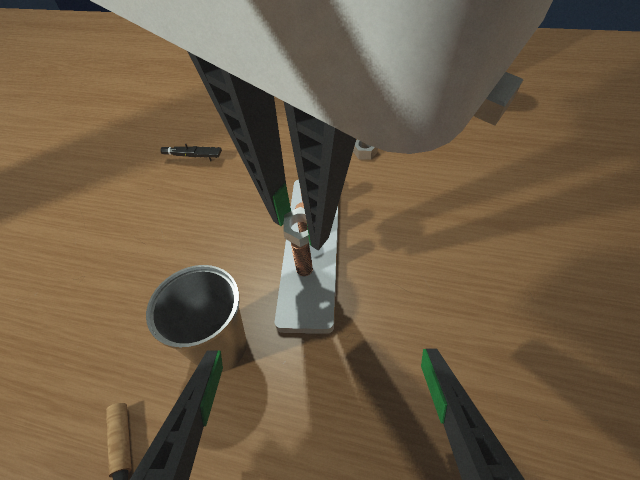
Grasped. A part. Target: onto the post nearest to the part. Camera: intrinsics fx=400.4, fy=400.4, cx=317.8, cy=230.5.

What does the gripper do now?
Swing the part's top 2° to the left and 12° further from the camera, pivoting on its lower end. Move the part 1.5 mm to the left and 2.1 mm further from the camera. Then slide it straight on.
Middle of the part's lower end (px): (300, 231)
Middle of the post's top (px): (299, 241)
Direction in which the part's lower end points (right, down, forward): [0.00, 0.48, 0.88]
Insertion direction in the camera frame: [0.07, 0.64, 0.77]
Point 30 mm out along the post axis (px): (292, 202)
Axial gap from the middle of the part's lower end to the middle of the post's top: 10.9 mm
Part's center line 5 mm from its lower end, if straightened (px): (299, 224)
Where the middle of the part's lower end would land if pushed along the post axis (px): (302, 244)
